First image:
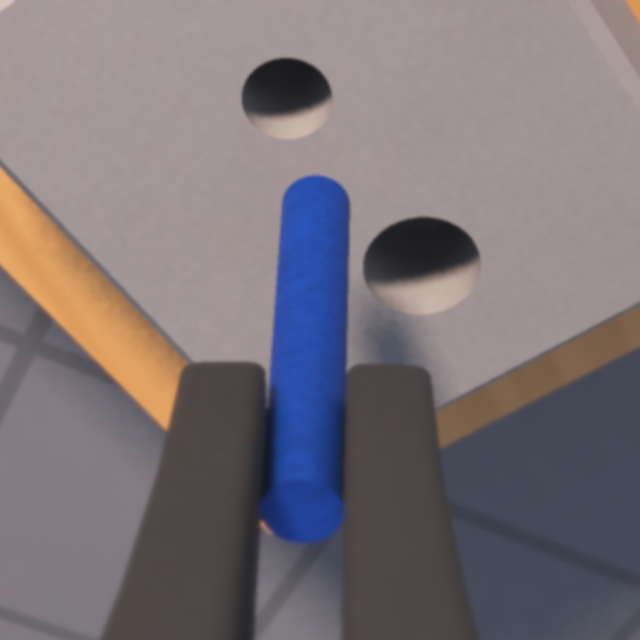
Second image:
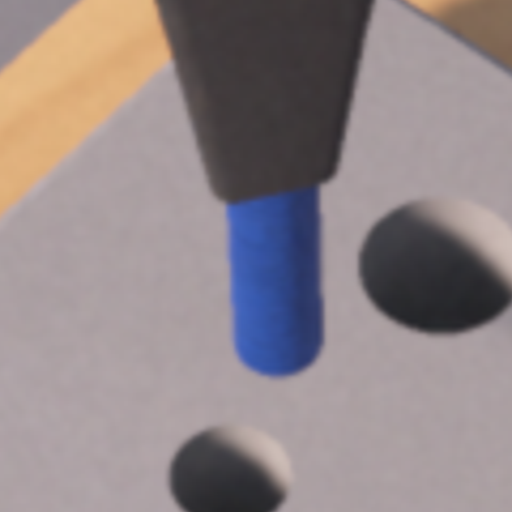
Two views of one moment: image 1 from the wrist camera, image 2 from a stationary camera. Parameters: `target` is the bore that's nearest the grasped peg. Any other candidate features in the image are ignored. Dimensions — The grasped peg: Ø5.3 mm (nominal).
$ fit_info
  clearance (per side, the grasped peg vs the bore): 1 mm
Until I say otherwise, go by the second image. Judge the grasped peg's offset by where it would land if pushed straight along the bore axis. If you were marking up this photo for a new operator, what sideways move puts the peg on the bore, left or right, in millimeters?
Left, 3 mm

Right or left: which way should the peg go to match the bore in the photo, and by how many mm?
Left, 3 mm

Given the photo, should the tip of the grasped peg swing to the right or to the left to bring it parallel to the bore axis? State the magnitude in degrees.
Left, 1°

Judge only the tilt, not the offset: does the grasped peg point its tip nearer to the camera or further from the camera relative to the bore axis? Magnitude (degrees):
Further, 1°

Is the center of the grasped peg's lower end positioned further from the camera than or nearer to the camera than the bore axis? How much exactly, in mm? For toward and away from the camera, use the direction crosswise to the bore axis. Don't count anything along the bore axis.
Further, 3 mm
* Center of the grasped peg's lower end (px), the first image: [316, 205]
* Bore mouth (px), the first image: [286, 99]
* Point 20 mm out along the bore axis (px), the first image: [281, 243]
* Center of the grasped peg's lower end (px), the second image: [278, 338]
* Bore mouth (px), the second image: [230, 476]
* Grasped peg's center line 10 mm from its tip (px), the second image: [275, 242]
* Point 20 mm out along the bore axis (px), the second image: [228, 282]
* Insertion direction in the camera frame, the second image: [-0.04, 0.67, 0.74]
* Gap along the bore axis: 10 mm
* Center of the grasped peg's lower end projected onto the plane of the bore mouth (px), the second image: [278, 430]
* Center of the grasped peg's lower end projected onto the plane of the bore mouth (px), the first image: [316, 138]

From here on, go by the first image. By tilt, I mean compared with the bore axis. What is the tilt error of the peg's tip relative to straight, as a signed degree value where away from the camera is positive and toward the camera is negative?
+2°

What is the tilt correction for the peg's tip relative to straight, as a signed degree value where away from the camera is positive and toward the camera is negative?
-2°
